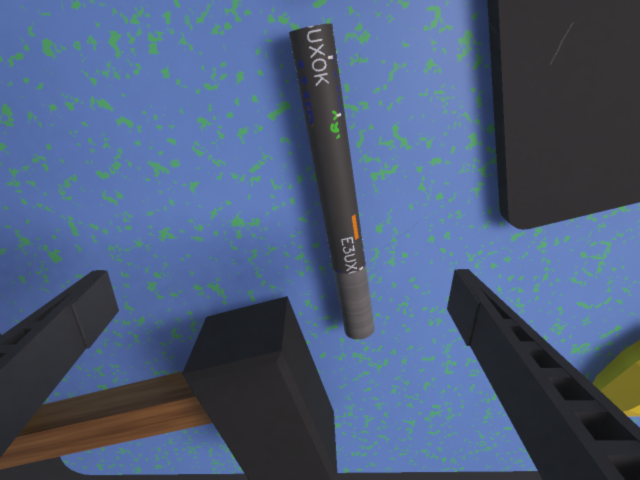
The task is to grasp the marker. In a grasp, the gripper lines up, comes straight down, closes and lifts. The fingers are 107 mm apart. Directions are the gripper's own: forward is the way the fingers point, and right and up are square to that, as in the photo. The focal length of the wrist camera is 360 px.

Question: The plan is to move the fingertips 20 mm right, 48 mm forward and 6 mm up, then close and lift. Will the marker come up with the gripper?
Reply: No
